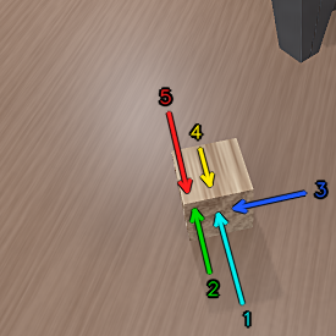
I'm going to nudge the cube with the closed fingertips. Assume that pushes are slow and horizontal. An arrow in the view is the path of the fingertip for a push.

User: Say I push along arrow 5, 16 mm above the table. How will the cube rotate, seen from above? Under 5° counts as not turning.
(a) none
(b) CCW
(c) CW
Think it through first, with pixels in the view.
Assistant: The push goes from (168, 113) to (187, 191).
In the view, it goes mostly down.
The center of mass is at (213, 189).
The push's line passes left of the center of mass.
Pushing down, left of the center of mass, turns it counterclockwise.
Answer: b
